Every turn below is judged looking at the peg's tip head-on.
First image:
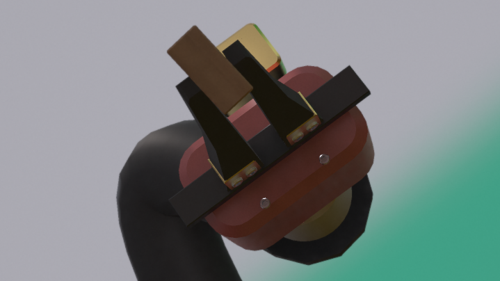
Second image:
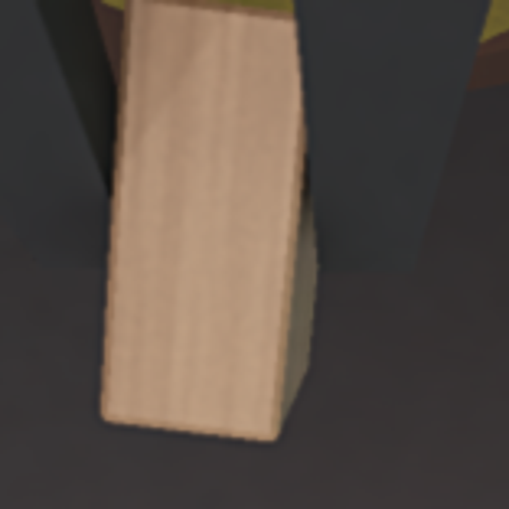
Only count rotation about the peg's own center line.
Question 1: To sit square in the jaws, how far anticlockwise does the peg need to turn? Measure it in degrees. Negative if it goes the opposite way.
-6.3

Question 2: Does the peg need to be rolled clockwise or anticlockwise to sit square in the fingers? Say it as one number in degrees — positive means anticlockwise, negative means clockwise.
-6.3
